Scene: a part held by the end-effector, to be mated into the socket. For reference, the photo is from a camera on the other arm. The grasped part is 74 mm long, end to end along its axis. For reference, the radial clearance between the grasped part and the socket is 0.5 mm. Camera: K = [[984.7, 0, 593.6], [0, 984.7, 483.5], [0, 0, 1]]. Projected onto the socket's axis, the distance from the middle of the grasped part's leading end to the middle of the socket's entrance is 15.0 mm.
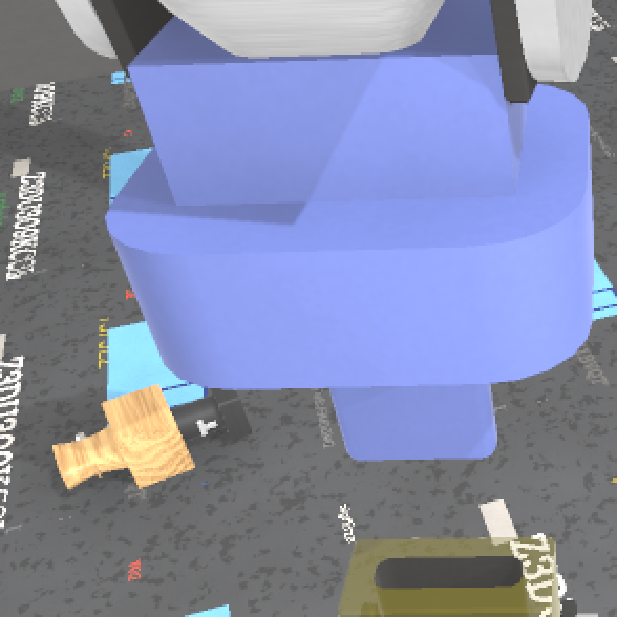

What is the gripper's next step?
Move the part 4 mm nearer to the camera. Then guide it straight in.
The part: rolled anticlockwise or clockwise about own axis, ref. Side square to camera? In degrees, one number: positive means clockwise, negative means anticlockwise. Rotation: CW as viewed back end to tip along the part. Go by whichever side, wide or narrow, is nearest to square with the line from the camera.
15
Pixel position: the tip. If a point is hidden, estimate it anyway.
(423,448)
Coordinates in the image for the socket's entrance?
(448,572)
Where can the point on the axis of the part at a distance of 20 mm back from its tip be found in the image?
(389,284)
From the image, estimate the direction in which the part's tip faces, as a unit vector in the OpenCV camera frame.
[0.04, 0.73, 0.69]
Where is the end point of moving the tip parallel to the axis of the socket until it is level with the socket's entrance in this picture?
(442,546)
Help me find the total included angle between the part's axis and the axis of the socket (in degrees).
0 degrees
